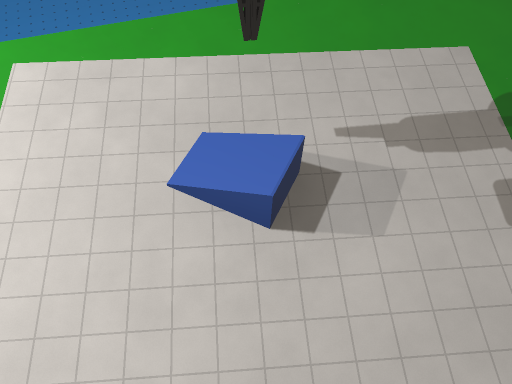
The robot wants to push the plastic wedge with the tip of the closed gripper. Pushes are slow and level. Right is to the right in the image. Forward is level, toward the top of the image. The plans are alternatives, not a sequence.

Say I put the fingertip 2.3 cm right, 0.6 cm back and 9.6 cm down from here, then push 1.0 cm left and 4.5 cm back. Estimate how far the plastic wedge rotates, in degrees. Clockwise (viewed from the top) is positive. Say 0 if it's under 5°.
16

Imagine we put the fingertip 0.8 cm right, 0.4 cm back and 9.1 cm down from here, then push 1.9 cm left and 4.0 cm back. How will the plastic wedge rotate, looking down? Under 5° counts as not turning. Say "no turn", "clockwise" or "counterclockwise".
counterclockwise

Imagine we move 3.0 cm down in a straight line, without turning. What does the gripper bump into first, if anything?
Nothing
